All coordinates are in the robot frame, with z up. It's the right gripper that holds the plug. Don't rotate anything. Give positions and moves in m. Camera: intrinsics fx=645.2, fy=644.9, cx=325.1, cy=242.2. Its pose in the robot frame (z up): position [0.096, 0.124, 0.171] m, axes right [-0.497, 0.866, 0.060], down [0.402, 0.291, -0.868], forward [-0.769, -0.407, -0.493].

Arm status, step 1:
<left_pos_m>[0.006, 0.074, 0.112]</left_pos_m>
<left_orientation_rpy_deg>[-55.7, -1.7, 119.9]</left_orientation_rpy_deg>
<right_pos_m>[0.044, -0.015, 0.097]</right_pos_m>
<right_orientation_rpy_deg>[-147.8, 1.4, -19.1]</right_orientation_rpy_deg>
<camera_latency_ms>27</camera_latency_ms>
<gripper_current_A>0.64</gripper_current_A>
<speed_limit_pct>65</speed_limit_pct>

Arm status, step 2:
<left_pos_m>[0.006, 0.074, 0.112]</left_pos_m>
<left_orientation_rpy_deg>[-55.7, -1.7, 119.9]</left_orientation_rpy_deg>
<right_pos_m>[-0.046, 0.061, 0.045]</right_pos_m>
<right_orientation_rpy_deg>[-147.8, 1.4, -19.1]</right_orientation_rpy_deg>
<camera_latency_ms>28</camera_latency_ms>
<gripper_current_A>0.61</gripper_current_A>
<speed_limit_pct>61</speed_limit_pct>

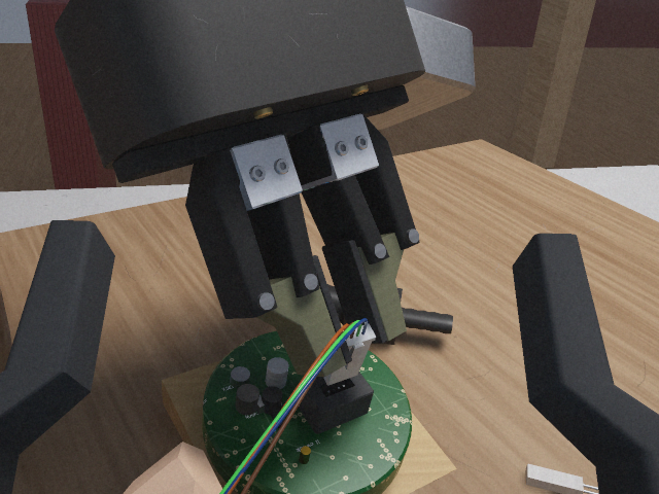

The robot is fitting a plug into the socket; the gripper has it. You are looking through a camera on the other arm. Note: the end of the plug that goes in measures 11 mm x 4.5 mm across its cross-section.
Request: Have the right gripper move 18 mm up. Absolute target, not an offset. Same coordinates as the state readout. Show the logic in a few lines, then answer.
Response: Now at [-0.046, 0.061, 0.045]
Move by [0.000, 0.000, 0.018]
x: -0.046 + 0.000 = -0.046
y: 0.061 + 0.000 = 0.061
z: 0.045 + 0.018 = 0.063
Final answer: [-0.046, 0.061, 0.063]

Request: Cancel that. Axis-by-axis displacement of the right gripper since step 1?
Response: [-0.090, 0.076, -0.052]

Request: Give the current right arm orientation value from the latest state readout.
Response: [-147.8, 1.4, -19.1]
